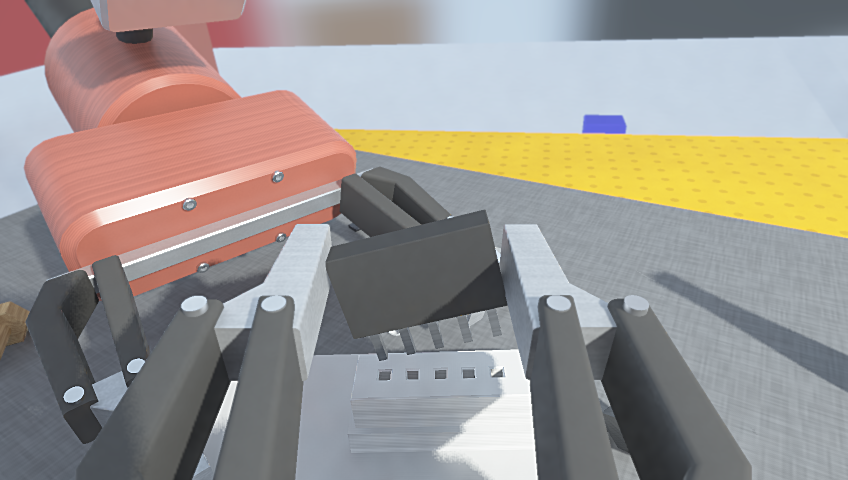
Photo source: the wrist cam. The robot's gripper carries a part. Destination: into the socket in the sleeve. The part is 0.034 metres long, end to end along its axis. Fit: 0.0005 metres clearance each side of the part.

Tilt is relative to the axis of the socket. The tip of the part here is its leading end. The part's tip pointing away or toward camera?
toward

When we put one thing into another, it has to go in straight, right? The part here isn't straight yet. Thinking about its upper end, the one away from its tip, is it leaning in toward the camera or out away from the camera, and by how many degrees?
Out away from the camera, 5.5 degrees.

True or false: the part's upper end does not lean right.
true

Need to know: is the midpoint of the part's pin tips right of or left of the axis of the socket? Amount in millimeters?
right, 0.2 mm

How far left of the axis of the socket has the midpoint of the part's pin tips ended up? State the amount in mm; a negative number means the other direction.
-0.2

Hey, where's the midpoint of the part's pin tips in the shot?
[439, 345]

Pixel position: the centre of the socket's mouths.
[440, 373]

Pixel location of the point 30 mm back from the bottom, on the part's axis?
[410, 250]

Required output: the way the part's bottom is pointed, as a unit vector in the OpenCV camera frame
[0.26, 0.87, 0.41]

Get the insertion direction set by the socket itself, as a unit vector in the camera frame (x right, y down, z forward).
[0.06, 0.86, 0.51]

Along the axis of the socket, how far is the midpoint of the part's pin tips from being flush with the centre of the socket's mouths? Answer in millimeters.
10.5 mm

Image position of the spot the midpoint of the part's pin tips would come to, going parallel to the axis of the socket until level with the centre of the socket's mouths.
[441, 373]

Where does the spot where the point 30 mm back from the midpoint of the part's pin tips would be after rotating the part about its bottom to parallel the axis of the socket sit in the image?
[434, 253]

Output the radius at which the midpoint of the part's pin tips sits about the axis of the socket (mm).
0.2 mm
